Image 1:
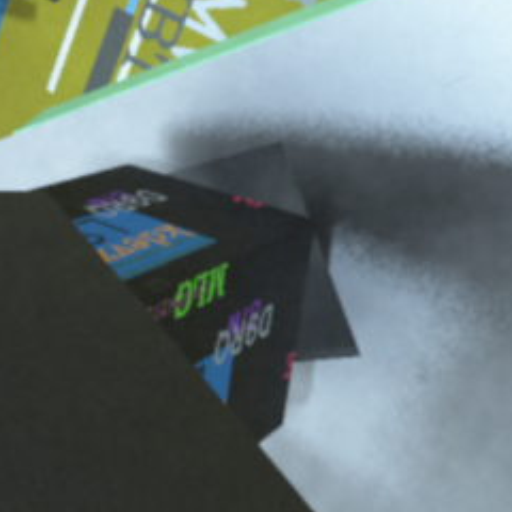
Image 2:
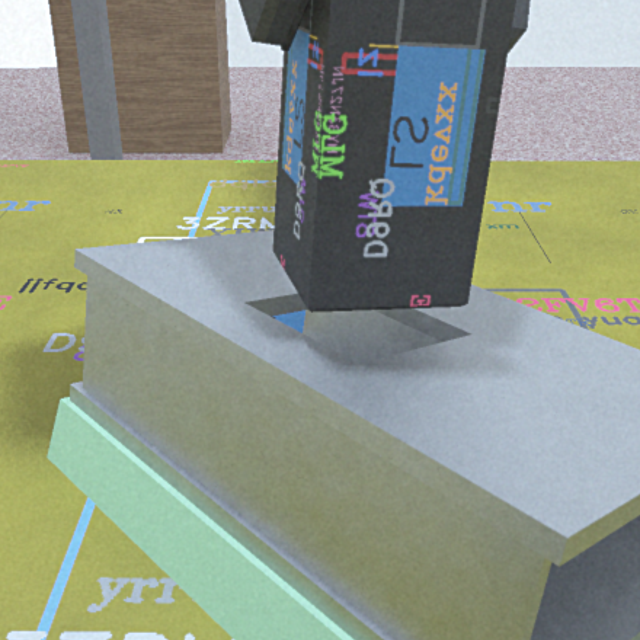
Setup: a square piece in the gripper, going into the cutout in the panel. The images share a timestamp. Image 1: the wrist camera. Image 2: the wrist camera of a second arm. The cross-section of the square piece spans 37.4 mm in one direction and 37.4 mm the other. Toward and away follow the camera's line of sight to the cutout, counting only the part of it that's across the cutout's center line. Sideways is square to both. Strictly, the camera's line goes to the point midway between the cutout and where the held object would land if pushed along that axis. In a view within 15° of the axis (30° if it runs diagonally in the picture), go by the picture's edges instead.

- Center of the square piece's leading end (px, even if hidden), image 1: [205, 285]
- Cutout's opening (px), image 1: [224, 265]
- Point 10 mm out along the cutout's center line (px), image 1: [198, 283]
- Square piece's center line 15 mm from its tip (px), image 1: [159, 307]
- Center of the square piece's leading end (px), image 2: [364, 280]
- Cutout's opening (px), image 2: [358, 318]
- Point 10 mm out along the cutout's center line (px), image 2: [364, 279]
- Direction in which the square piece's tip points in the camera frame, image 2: [-0.07, 0.91, 0.41]
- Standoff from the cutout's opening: 9.4 mm
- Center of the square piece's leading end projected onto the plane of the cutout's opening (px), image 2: [358, 316]
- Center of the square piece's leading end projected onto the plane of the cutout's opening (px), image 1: [229, 268]
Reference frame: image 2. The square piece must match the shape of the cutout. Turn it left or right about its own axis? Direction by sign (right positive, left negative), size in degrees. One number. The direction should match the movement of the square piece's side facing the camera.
28
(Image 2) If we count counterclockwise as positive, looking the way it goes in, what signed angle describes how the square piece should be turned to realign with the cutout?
28°
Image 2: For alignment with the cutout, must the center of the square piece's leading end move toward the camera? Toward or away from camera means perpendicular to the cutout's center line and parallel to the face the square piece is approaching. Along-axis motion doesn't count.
Yes
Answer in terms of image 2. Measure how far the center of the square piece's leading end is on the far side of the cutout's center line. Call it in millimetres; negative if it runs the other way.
1.1
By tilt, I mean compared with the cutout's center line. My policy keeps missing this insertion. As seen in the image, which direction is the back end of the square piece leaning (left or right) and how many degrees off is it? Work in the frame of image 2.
Left, 3 degrees
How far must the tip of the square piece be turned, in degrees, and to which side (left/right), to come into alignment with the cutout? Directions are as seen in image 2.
3 degrees, left
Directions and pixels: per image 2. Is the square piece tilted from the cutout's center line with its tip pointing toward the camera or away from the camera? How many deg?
Away, 4 deg
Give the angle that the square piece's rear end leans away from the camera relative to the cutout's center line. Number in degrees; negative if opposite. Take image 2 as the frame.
-4
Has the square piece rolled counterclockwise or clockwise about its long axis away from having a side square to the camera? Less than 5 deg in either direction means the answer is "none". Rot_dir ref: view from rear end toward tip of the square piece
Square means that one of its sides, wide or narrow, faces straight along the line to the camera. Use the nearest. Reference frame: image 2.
Counterclockwise
